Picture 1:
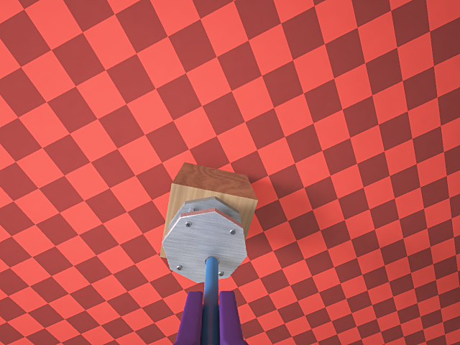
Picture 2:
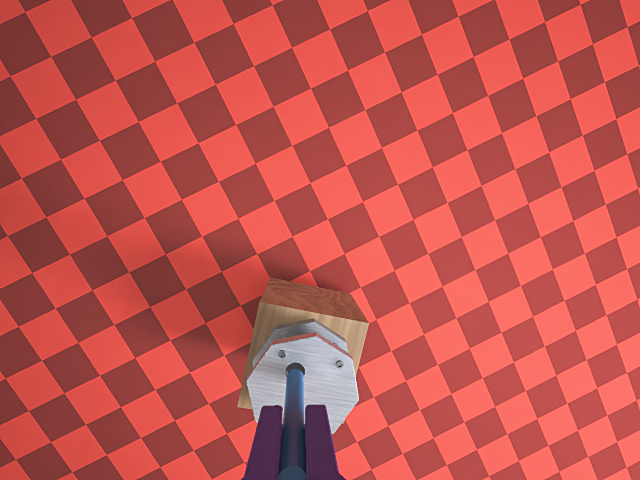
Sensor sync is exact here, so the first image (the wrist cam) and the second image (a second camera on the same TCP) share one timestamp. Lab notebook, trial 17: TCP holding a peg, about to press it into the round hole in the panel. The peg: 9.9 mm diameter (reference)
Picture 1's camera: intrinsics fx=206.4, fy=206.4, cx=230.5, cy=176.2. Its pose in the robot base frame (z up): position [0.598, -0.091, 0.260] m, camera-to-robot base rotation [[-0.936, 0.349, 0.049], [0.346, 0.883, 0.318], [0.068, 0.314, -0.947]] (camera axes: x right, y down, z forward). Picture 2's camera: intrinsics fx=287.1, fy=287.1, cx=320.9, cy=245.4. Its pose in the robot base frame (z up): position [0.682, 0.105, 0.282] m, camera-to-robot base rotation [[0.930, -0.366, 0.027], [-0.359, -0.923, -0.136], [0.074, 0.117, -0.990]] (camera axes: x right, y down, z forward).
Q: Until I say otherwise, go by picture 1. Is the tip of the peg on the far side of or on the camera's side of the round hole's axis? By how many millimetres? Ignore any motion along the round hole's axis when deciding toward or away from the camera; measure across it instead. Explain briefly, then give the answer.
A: Picture 1: tip at (212, 262), round hole at (212, 262)
Picture 2: tip at (295, 377), round hole at (295, 372)
Let g be the gap along the axis, d the offset away from picture 1's camera, and s the offset to the right in picture 1
s ≈ -0.1 mm
In picture 1 it looks 0.2 mm out along the axis: 0.65 g + 0.76 d = 0.2
In picture 2 it looks 2.7 mm out along the axis: 0.51 g - 0.86 d = 2.7
Solving: g = 2.3 mm, d = -1.7 mm
=> 1.7 mm to the camera's side

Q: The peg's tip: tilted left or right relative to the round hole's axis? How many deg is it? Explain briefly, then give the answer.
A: Tip at (212, 262)
50 mm back along its center line: (210, 323)
If it were straight, that would be at (210, 323)
The difference has a component of 0.0 px right
At about 1.75 px/mm, that's 0.0 / 1.75 = 0.0 mm
Its back end leans asin(0.0 / 50) = 0° that way
=> 0 degrees

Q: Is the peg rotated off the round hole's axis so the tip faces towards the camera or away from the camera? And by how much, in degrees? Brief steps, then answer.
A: If it were straight, the peg would be seen about 41° from end-on
It's seen about 41° from end-on
Its back end leans 41 - 41 = 0°
=> 0 degrees
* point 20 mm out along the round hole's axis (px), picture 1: (211, 281)
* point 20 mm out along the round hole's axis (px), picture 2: (294, 393)
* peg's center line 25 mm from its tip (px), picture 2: (294, 405)
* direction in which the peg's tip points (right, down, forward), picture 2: [-0.07, -0.12, 0.99]
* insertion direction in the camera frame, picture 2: [-0.07, -0.12, 0.99]
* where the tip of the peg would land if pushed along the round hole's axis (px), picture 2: (295, 374)
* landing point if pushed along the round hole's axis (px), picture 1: (212, 260)

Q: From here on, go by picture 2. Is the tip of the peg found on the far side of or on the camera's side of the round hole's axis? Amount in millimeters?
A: 1.8 mm to the far side
